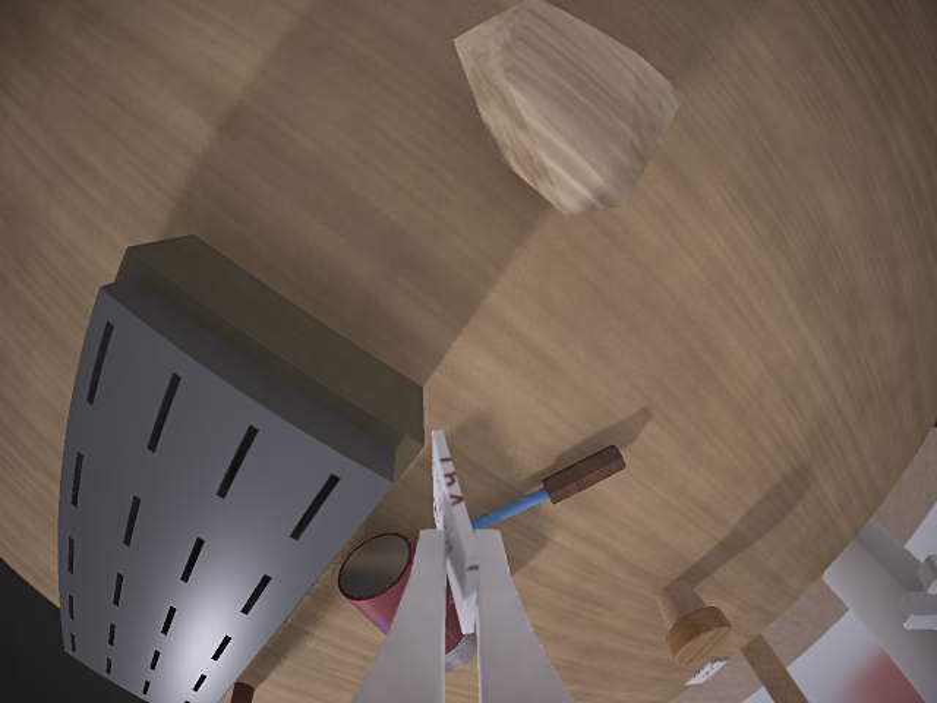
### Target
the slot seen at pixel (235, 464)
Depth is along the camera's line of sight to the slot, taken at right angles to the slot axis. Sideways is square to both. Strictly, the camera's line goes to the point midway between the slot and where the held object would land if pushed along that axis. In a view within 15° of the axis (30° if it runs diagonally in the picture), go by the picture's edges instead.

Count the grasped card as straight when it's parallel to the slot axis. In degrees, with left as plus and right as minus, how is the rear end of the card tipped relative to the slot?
-8°
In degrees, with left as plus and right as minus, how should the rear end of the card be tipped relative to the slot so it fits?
+8°
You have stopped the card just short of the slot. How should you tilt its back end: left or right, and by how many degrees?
Left, 8°
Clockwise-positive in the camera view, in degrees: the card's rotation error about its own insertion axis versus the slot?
-36°
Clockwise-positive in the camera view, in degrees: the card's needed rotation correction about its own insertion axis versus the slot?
36°
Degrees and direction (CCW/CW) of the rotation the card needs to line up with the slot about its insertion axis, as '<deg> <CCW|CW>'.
36 CW
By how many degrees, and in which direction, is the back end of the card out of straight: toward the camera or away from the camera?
4°, away from the camera
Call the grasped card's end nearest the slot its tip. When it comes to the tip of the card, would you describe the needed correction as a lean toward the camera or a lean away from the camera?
Away
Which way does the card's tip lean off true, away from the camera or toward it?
Toward
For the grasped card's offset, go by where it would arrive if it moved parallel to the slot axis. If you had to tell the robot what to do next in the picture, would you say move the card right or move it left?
I'd say move it left.
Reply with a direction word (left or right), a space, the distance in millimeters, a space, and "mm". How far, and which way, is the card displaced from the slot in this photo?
right 43.6 mm
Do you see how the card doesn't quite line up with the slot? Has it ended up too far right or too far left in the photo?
It's ended up too far right.
